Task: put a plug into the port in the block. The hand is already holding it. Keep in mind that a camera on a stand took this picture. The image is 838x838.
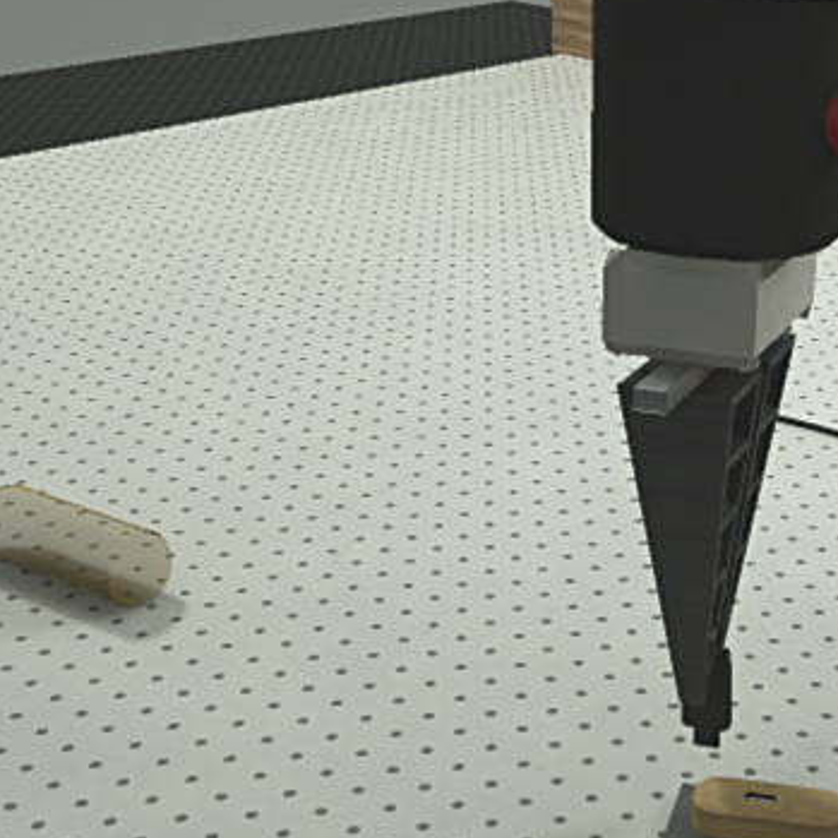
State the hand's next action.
Swing the plug's top 3° closer to the camera, pivoting on its tip. Turn it 6° counterclockwise, as seen from its top. Move the plug 16 mm right and 20 mm closer to the camera. Then push it straight in.

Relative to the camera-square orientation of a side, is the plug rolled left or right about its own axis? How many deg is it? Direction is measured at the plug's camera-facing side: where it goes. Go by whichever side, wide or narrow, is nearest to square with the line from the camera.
Hard to tell from this view: somewhere between 29° left and 4° right. A closer look or another angle would help.

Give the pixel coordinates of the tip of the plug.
(706, 745)

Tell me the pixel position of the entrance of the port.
(760, 797)

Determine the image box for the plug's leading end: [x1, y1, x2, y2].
[692, 741, 720, 749]

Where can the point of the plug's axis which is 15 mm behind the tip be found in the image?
(706, 700)

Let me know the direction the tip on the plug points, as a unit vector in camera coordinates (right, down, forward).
[-0.02, 0.88, 0.48]

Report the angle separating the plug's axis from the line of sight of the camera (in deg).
59°

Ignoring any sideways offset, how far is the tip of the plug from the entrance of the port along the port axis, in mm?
3 mm

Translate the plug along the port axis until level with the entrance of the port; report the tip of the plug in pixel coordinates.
(706, 754)

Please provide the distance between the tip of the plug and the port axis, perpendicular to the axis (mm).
25 mm
